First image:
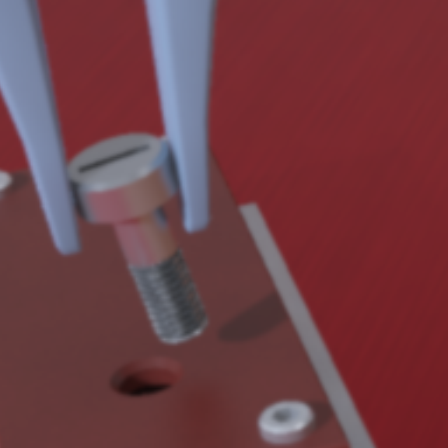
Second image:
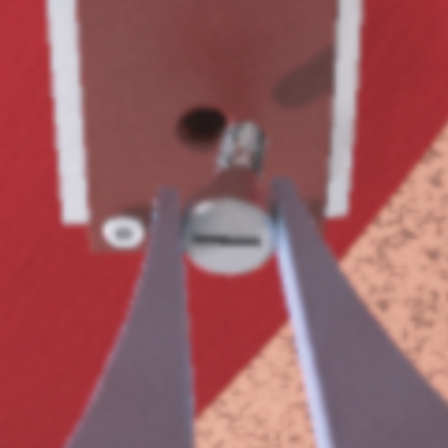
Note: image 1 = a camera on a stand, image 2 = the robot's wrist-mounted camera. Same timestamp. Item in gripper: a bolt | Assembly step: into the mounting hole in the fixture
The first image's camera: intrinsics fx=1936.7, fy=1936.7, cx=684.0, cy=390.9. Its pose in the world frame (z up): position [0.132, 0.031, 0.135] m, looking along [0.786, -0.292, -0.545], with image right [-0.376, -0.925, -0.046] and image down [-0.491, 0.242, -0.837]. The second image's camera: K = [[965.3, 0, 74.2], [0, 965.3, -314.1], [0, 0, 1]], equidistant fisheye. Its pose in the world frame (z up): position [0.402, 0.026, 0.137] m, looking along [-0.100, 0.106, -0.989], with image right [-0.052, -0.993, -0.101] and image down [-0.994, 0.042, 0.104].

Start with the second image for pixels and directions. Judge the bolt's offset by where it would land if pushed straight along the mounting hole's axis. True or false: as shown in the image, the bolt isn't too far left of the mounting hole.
True
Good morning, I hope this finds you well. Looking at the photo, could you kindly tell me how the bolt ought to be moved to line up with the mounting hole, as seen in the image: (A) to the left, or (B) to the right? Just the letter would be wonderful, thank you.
A
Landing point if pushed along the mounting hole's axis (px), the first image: [191, 362]
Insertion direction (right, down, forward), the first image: [0.05, 0.84, 0.55]
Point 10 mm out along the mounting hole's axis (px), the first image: [128, 300]
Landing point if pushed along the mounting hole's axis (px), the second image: [243, 122]
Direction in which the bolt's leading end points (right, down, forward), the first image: [0.18, 0.79, 0.58]
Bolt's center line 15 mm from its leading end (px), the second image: [233, 204]
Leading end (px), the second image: [244, 139]
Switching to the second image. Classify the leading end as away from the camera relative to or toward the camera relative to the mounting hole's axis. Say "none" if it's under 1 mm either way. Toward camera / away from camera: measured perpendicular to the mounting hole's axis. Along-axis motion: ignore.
none
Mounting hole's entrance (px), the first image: [146, 376]
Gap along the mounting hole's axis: 4 mm
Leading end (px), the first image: [183, 328]
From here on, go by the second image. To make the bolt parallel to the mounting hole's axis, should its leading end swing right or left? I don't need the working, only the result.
Left
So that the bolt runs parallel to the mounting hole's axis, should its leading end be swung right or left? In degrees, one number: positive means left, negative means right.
+8
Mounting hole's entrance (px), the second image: [205, 128]
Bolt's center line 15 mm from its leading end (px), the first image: [137, 216]
